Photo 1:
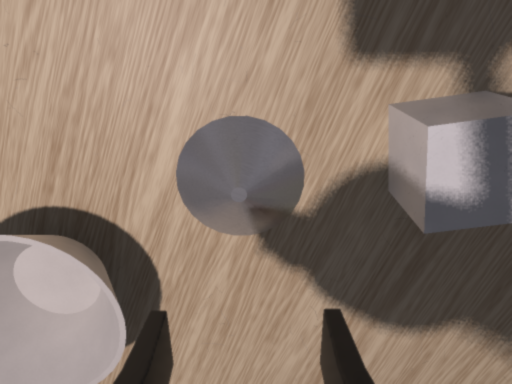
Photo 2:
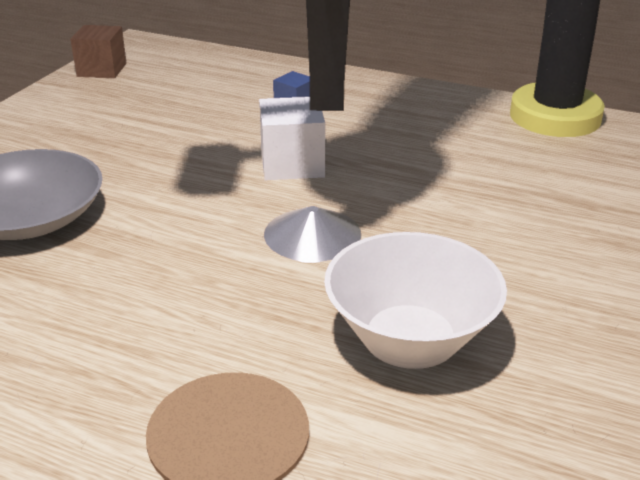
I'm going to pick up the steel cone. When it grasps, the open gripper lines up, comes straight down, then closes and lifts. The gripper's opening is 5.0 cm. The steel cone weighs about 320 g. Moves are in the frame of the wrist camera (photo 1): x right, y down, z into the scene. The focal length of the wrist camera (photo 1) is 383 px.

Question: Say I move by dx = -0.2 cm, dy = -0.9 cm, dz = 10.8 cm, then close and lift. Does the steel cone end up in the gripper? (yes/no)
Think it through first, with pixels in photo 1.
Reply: Open fingertips: (206, 256) and (288, 255)
Their height above the table: 1.6 cm
Way in: clear.
Between the pads: nothing. They close 1.2 cm short of it.
Answer: no
